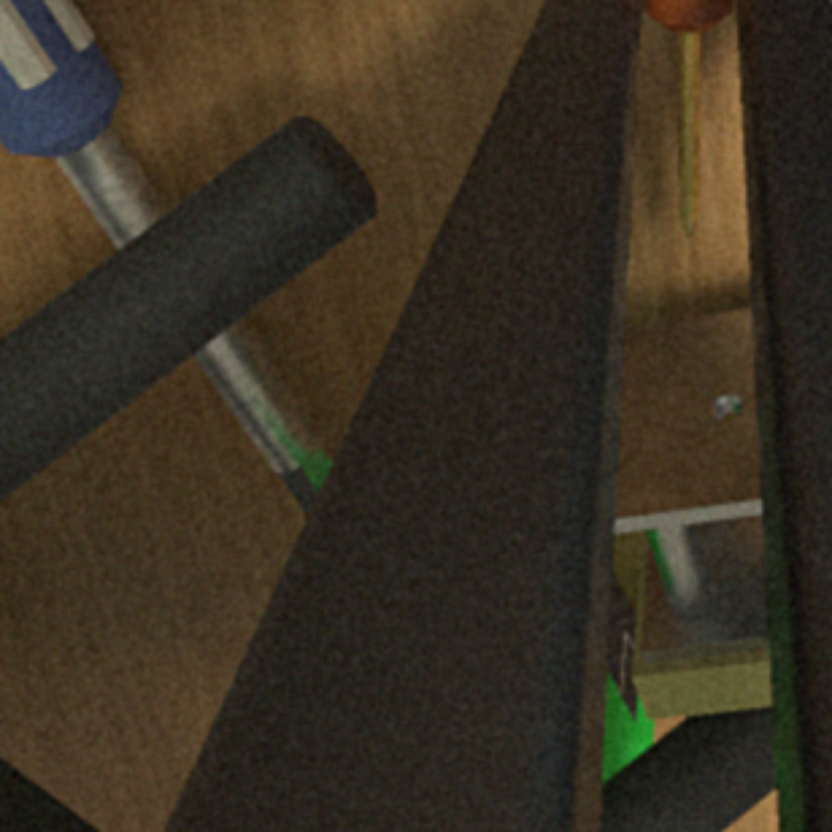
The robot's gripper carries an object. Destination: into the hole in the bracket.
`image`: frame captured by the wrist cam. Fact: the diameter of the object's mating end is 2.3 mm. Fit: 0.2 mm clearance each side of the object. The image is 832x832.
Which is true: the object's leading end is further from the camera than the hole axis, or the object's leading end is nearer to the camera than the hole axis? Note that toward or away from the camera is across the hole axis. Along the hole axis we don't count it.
further
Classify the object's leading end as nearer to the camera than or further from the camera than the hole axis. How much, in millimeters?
further, 18.8 mm
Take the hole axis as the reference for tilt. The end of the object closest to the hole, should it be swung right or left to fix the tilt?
It should be swung right.
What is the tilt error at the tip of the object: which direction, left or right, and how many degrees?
Left, 13°
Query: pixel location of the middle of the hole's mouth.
(727, 407)
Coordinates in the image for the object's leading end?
(688, 239)
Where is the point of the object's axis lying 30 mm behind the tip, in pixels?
(688, 5)
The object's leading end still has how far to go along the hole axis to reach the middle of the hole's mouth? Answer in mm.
8.0 mm
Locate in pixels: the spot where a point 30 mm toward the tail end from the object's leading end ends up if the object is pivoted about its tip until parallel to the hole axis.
(626, 16)
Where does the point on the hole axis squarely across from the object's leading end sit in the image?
(711, 350)
